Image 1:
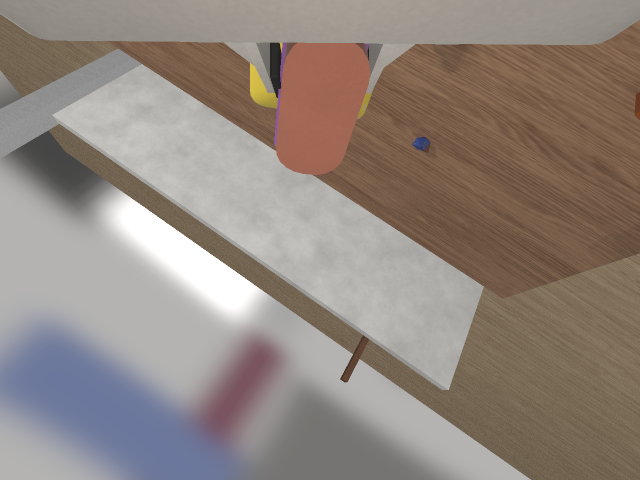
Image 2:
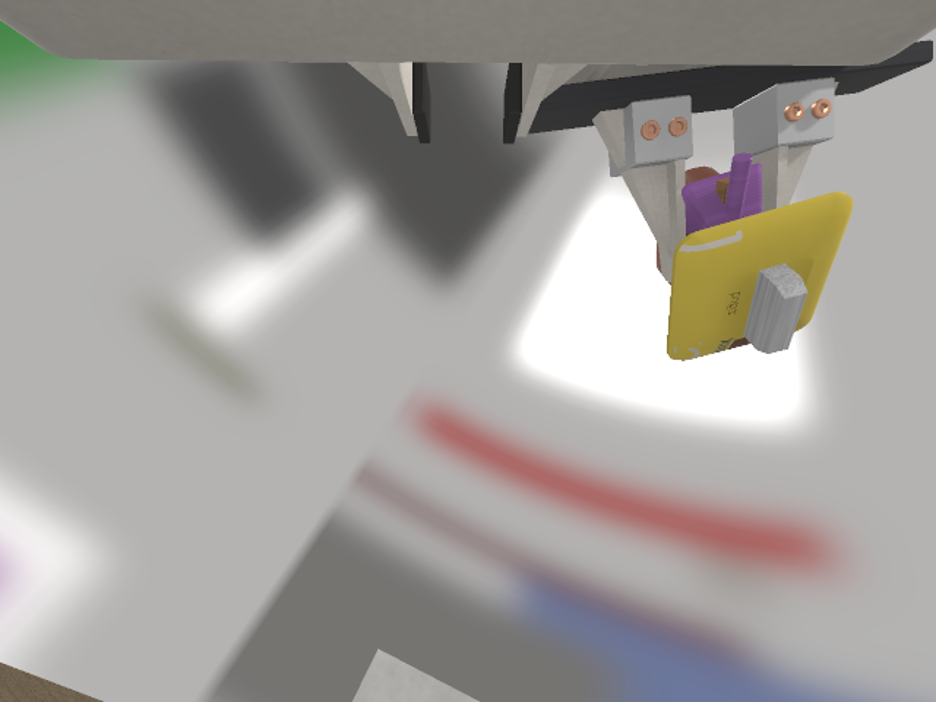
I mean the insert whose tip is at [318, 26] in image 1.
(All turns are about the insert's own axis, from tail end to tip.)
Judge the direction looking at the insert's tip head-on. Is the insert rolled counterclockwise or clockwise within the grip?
counterclockwise
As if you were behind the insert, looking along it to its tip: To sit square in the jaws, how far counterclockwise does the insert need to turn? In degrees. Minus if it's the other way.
10
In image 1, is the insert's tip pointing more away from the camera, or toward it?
away
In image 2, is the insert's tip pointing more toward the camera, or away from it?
toward
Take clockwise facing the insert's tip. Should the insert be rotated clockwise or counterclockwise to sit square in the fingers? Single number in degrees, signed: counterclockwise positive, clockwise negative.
-10
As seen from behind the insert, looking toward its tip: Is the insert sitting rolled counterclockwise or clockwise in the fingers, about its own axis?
clockwise
